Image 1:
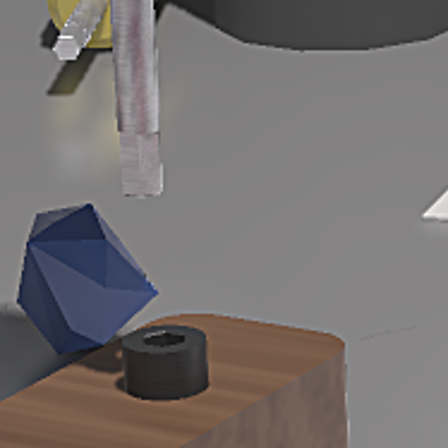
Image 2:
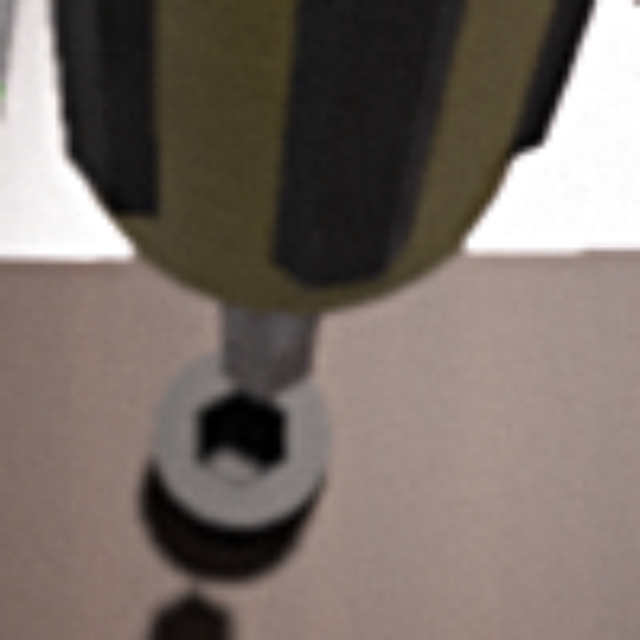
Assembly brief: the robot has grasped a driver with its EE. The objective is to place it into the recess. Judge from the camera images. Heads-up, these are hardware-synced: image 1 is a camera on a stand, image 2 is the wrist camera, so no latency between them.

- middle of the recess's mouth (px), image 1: (164, 338)
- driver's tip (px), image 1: (143, 192)
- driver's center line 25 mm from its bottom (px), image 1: (133, 30)
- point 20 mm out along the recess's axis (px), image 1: (156, 213)
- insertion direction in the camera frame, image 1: [0.00, 0.94, 0.34]
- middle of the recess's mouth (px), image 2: (241, 435)
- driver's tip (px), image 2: (265, 354)
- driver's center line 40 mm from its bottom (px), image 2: (293, 94)
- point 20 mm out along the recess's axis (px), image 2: (249, 346)
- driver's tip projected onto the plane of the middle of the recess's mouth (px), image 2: (254, 457)
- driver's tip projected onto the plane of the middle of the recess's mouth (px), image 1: (152, 339)
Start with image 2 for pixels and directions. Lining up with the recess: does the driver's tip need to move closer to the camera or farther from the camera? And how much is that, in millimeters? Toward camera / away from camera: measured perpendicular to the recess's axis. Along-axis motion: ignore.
farther, 1.5 mm
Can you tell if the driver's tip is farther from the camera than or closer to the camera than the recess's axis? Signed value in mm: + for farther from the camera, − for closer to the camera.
-1.5
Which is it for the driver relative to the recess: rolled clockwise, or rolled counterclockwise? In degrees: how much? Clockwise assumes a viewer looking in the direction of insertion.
0°
